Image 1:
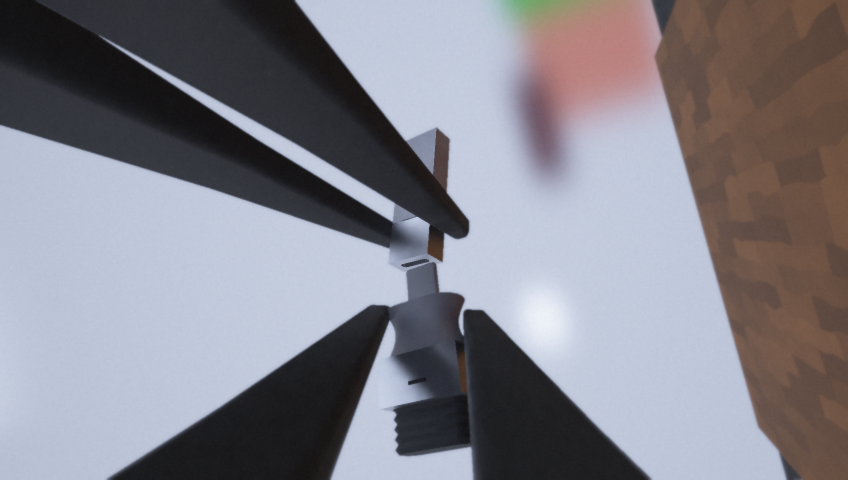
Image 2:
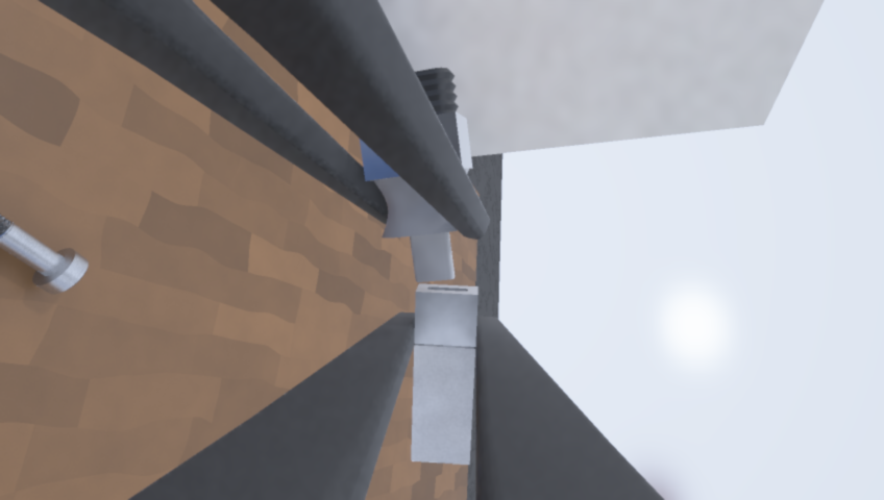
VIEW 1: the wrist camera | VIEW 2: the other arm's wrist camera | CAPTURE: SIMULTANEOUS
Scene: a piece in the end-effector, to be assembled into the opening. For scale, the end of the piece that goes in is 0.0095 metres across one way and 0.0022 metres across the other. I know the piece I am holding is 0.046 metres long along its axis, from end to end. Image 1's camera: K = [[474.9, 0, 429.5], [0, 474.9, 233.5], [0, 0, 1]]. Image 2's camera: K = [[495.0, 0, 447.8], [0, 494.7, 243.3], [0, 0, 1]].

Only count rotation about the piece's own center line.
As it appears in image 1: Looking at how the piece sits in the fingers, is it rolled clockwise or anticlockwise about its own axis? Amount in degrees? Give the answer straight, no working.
29° anticlockwise
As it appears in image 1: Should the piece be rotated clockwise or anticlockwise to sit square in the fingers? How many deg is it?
29° clockwise
